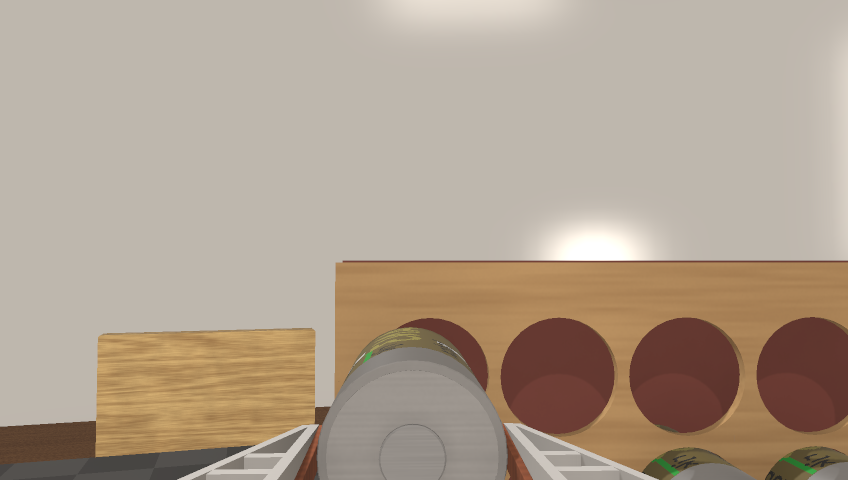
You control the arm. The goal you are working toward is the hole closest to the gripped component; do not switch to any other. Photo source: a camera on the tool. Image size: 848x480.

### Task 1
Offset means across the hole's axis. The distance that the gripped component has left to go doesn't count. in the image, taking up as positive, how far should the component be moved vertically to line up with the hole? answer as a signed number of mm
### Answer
+1.4 mm
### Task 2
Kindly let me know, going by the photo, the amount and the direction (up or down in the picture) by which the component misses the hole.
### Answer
Down, 1.4 mm
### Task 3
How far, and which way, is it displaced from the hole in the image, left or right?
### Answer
5.7 mm left
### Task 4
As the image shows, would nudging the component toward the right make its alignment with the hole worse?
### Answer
No
